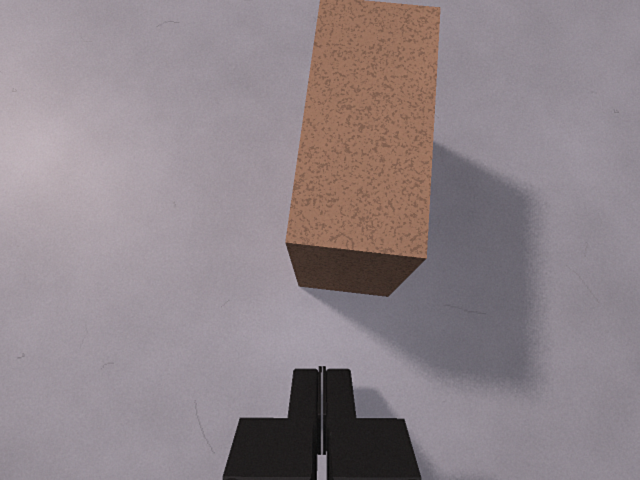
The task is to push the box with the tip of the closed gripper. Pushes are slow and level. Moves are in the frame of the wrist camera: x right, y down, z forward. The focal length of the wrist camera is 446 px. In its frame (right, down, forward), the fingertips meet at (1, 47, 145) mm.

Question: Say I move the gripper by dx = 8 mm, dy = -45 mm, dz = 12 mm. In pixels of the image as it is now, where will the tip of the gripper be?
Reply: (345, 245)

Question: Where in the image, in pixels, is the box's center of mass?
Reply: (359, 167)

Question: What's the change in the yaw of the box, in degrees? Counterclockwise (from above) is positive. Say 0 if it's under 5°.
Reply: 0

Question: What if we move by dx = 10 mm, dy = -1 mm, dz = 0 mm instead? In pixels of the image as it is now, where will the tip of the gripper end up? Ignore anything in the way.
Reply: (353, 382)

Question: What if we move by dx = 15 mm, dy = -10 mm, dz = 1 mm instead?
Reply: (366, 353)

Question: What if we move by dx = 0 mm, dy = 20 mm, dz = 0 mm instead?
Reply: (322, 443)
